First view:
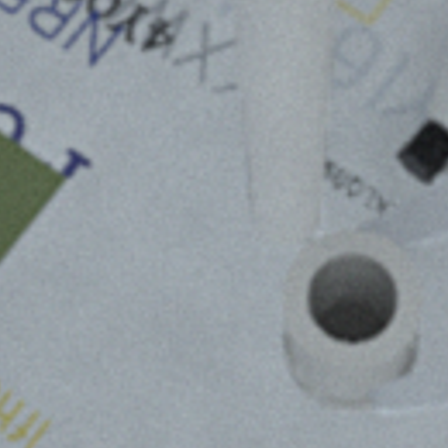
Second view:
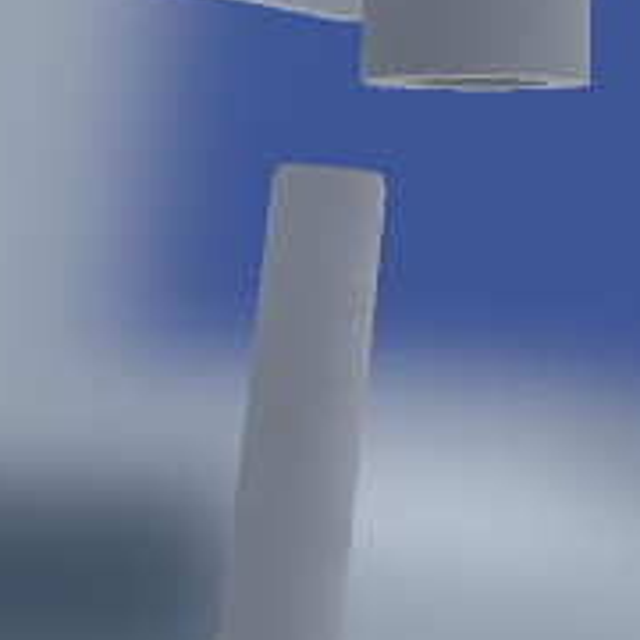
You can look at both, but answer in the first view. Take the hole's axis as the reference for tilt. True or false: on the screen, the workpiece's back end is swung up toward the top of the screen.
True

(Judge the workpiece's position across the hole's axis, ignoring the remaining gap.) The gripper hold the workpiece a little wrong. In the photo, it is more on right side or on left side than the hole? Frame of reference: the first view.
Left side

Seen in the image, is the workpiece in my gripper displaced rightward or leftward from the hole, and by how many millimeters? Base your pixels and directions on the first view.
Leftward, 8 mm

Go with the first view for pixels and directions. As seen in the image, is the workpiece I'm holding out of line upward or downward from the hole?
upward

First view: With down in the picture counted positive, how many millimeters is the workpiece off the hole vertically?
-10 mm

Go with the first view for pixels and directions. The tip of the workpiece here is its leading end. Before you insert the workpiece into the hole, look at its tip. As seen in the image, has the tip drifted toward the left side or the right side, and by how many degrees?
The left side, 2 degrees

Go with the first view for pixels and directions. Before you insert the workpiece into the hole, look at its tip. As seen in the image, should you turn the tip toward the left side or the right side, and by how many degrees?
The right side, 2 degrees

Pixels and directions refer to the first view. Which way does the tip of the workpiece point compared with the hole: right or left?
Left
